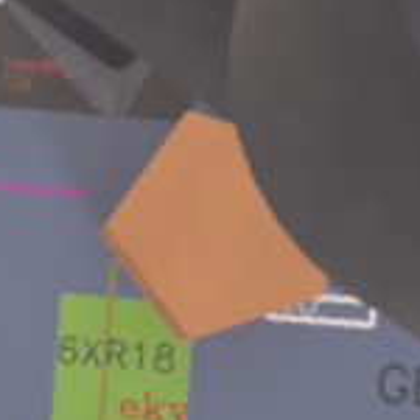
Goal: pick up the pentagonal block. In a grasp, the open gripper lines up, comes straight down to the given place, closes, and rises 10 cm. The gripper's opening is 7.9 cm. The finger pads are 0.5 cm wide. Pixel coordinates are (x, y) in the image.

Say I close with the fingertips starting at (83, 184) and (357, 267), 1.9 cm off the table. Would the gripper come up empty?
No
